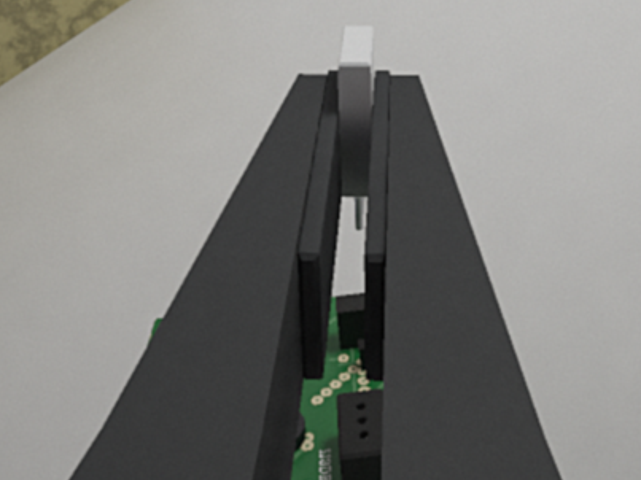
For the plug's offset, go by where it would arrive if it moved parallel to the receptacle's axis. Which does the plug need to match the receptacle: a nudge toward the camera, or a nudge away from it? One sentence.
It needs a nudge away from the camera.
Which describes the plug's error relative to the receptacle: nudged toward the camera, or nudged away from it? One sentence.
It's nudged toward the camera.
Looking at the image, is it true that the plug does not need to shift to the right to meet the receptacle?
Yes
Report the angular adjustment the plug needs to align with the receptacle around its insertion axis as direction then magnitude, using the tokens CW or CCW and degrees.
CCW 7
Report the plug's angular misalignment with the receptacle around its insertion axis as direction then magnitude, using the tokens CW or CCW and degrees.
CW 7
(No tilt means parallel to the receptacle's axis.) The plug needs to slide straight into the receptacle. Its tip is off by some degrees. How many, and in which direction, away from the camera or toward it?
12 degrees, away from the camera.
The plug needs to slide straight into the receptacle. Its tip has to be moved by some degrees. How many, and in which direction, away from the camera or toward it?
12 degrees, toward the camera.
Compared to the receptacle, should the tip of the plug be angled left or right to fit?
Right.
